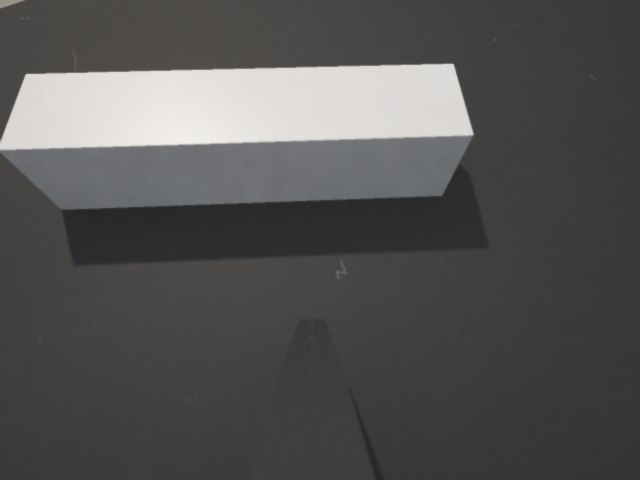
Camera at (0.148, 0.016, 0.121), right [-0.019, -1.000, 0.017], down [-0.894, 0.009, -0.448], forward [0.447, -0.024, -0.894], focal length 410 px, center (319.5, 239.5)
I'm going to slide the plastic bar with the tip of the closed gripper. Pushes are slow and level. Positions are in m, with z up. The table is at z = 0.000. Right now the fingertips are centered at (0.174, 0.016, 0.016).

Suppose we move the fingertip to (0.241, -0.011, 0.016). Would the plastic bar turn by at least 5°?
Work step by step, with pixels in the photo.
The push goes from (312, 332) to (392, 131).
In the photo, it goes mostly up.
The center of mass is at (249, 139).
The push's line passes right of the center of mass.
Pushing up, right of the center of mass, turns it counterclockwise.
Answer: Yes.
